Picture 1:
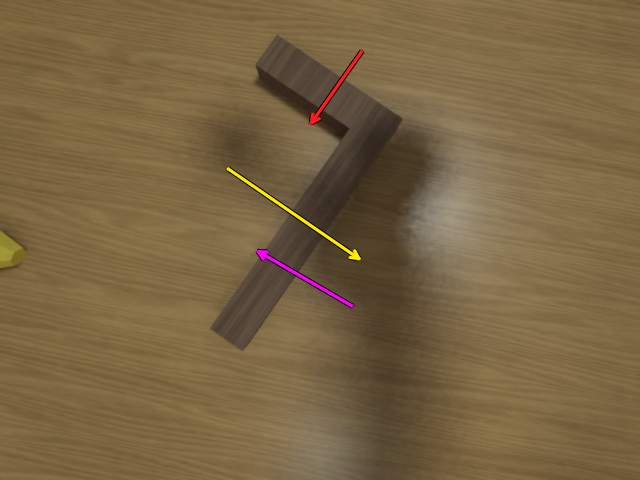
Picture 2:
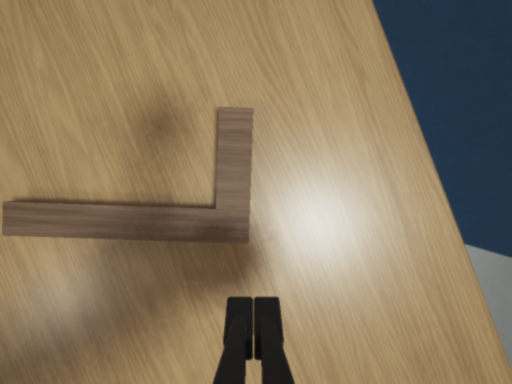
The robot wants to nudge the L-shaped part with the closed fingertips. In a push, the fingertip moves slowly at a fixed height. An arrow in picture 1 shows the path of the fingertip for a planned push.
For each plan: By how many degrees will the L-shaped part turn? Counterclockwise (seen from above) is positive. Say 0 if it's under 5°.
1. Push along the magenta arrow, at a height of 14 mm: -18
